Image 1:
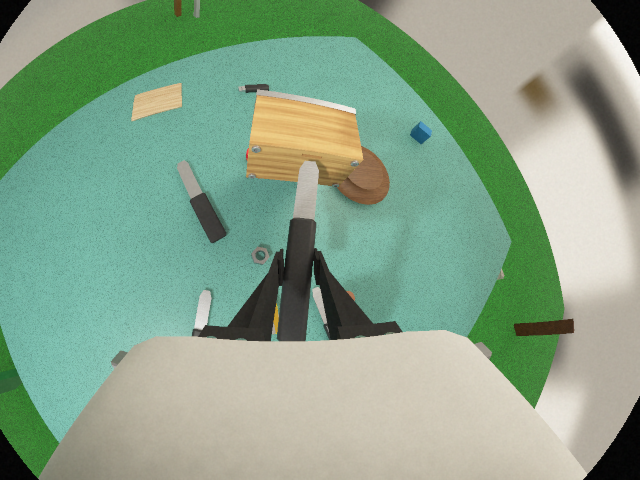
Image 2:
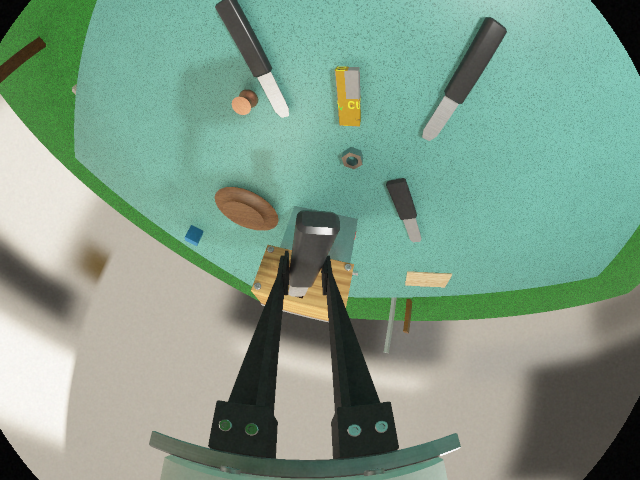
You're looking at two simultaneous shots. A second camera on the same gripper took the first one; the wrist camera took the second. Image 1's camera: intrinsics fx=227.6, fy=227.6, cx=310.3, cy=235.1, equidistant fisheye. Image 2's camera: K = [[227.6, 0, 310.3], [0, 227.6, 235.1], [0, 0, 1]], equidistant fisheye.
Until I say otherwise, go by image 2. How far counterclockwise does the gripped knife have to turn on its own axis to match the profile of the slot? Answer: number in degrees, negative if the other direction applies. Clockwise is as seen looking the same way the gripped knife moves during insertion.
-14
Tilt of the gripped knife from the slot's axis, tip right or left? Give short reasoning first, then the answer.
Tip at [296, 296]
50 mm back along its center line: [301, 279]
If it were straight, that would be at [292, 277]
The difference has a component of 8.2 px right
At about 1.46 px/mm, that's 8.2 / 1.46 = 5.6 mm
Its tail end leans asin(5.6 / 50) = 6° that way, so its tip points left
Answer: left
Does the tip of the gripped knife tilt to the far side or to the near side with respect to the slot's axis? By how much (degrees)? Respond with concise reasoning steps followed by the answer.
Tip at [296, 296]
50 mm back along its center line: [301, 279]
If it were straight, that would be at [292, 277]
The difference has a component of 3.6 px to the near side
At about 1.37 px/mm, that's 3.6 / 1.37 = 2.6 mm
Its tail end leans asin(2.6 / 50) = 3° that way, so its tip points to the far side
Answer: far side, 3°
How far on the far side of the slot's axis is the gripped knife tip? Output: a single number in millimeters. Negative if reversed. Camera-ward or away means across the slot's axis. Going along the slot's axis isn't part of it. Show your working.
Image 2: tip at [296, 296], slot at [294, 294]
Image 1: tip at [310, 161], slot at [311, 156]
Let g be the gap along the axis, d the offset away from image 2's camera, and s the offset to the right in image 2
s ≈ 0.9 mm
In image 2 it looks -1.5 mm out along the axis: 0.27 g + 0.96 d - 0.01 s = -1.5
In image 1 it looks 3.8 mm out along the axis: 0.82 g + 0.57 d + 0.08 s = 3.8
Solving: g = 7.0 mm, d = -3.5 mm
Answer: -3.5
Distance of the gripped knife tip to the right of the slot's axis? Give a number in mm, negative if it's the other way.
+0.9
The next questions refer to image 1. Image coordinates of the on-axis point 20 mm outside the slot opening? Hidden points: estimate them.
[312, 178]
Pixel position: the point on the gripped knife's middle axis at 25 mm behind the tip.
[306, 190]
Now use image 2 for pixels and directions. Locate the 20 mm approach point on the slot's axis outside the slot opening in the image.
[293, 288]
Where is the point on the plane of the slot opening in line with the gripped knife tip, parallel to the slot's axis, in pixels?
[296, 298]
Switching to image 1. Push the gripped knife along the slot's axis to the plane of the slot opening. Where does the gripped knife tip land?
[309, 153]
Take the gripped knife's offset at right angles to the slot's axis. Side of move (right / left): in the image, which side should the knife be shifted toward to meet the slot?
Right
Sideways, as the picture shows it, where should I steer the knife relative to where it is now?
Further right
